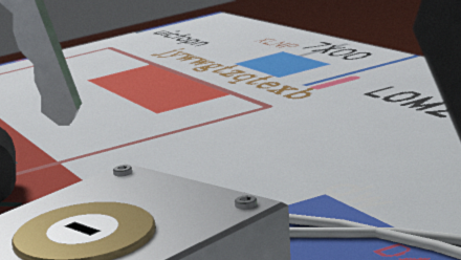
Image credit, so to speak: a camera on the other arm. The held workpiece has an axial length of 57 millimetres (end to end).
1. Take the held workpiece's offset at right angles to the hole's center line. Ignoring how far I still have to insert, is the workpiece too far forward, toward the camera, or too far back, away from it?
It's too far forward.
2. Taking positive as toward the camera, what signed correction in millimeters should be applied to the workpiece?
-2.1 mm
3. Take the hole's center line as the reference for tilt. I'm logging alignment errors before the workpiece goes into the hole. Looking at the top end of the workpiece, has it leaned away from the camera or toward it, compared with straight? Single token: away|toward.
toward
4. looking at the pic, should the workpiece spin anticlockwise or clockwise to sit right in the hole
clockwise
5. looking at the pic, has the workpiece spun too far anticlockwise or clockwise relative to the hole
anticlockwise
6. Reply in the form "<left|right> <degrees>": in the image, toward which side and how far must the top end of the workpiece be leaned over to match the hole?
right 12
